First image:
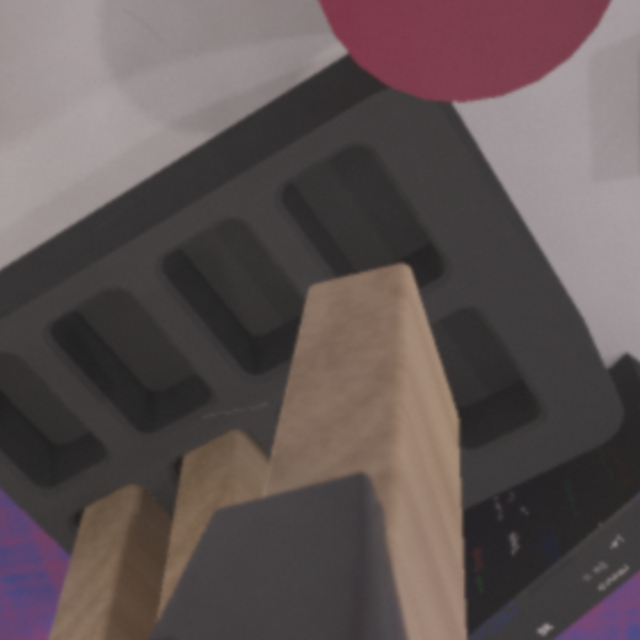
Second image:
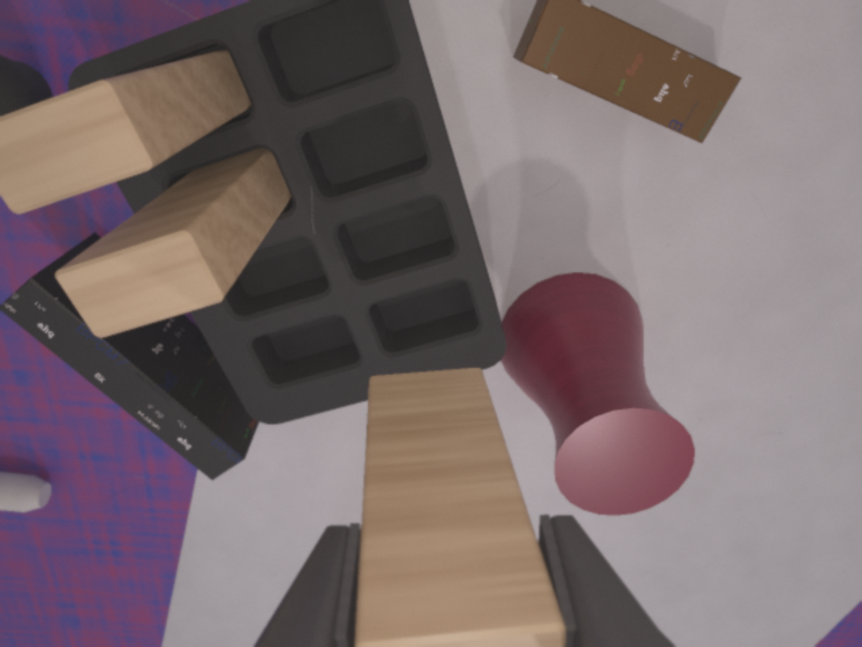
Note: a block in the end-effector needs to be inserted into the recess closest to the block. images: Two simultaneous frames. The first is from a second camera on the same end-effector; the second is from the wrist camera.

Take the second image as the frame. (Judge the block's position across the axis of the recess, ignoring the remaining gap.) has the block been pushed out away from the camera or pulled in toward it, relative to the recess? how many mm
pushed out away from the camera, 1.4 mm

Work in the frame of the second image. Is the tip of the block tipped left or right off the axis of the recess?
left

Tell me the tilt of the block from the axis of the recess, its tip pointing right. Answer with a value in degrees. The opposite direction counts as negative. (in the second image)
-3

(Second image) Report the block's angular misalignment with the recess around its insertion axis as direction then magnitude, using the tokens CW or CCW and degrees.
CW 14

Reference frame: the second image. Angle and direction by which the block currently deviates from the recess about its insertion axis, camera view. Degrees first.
14° clockwise

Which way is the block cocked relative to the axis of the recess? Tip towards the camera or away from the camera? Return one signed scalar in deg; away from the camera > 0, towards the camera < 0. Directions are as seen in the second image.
6

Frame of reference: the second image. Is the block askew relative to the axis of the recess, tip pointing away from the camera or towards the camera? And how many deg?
away, 6°
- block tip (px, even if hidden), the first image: (385, 354)
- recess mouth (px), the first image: (364, 235)
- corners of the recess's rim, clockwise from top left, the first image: (273, 194), (363, 141), (452, 275), (366, 321)
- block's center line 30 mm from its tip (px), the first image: (376, 469)
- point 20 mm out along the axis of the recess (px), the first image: (370, 285)
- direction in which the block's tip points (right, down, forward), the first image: [0.10, -0.45, 0.89]
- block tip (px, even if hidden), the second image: (427, 397)
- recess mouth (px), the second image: (424, 319)
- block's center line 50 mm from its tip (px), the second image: (442, 518)
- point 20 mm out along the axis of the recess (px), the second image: (424, 348)
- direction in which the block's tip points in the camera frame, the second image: [-0.07, -0.39, 0.92]
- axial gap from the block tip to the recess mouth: 44.4 mm
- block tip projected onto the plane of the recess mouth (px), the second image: (426, 322)
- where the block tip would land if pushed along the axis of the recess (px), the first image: (370, 230)
